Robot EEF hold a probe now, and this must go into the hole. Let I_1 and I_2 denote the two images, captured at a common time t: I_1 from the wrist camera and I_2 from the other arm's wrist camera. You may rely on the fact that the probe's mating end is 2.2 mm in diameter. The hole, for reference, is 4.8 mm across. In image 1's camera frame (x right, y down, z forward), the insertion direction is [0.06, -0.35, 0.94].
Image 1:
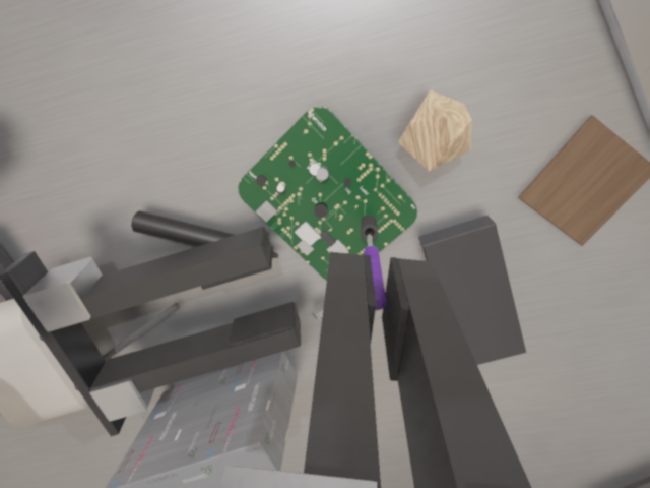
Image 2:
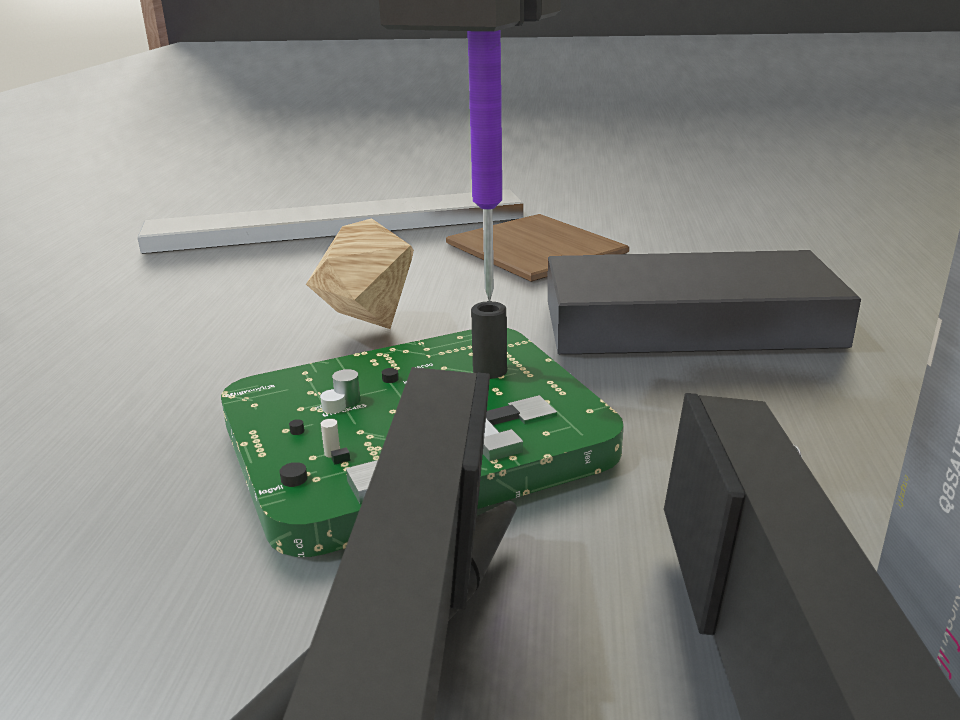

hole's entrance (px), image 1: [369, 232]
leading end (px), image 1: [368, 234]
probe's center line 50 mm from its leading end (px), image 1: [374, 278]
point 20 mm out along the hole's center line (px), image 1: [371, 247]
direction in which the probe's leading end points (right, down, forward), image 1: [0.06, -0.35, 0.94]
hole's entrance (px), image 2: [488, 307]
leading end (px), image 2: [489, 301]
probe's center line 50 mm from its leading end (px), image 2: [485, 77]
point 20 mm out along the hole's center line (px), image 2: [487, 225]
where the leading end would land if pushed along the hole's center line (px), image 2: [489, 308]
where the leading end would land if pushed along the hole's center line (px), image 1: [368, 233]

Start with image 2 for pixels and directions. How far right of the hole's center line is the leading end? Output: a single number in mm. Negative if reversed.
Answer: 0.2

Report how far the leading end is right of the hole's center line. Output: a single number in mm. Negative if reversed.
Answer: 0.2
